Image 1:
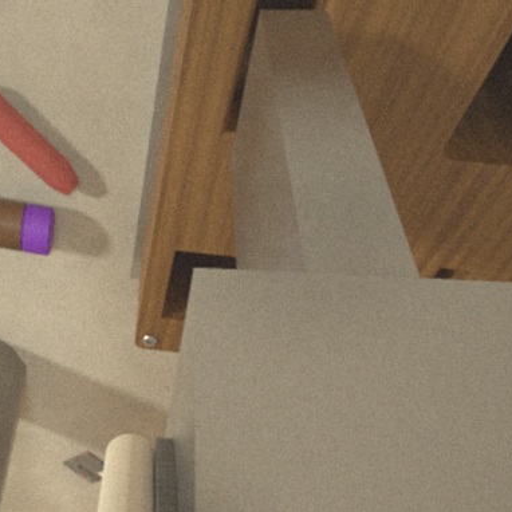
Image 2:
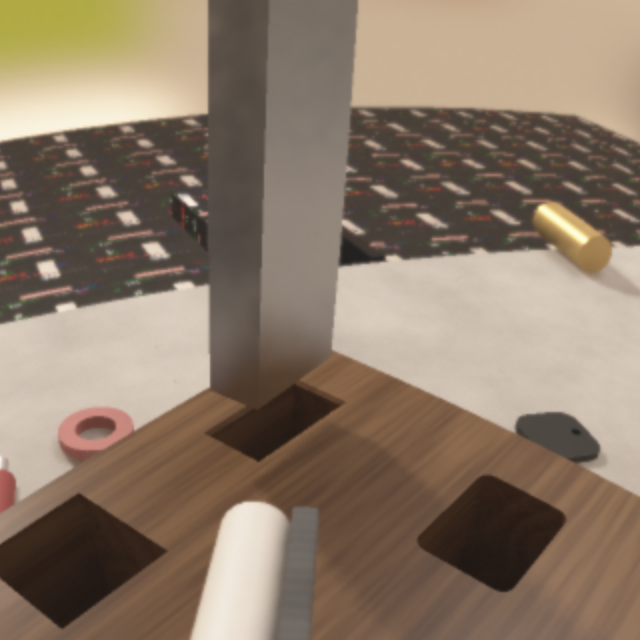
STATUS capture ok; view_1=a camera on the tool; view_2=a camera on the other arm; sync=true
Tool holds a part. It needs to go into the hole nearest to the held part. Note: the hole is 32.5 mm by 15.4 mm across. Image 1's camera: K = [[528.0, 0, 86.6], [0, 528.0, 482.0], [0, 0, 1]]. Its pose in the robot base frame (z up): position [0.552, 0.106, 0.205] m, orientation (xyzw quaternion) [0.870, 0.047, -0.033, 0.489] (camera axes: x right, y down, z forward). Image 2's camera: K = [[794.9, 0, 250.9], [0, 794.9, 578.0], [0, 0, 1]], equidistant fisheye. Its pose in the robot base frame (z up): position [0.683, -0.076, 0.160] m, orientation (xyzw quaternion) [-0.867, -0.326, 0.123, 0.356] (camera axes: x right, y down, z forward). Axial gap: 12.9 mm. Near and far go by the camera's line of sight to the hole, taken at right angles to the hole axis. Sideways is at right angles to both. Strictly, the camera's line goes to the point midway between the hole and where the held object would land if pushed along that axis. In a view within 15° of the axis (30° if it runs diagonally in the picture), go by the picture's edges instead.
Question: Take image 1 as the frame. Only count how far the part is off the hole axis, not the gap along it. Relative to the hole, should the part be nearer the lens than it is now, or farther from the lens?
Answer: Nearer
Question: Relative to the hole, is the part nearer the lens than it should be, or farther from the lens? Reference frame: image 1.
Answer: Farther
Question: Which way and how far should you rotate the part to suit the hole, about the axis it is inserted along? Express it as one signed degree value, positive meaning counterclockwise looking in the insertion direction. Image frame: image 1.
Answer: -4°
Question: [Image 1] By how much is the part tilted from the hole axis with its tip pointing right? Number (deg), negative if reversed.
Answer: 0
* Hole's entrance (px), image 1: (274,63)
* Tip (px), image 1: (272,95)
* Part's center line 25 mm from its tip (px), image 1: (282,152)
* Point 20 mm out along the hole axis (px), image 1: (282,103)
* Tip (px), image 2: (272,372)
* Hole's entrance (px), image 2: (277,416)
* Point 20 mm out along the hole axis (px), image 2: (281,345)
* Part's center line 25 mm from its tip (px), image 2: (276,276)
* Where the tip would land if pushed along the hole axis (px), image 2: (270,417)
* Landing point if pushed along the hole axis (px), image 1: (268,70)
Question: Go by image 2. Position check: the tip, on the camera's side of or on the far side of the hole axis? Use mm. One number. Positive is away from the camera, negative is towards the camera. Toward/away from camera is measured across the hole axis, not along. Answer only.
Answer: -1
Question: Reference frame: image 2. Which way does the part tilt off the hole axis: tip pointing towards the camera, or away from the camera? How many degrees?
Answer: 0°
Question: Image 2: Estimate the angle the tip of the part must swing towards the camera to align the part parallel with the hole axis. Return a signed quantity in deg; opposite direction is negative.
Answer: 0
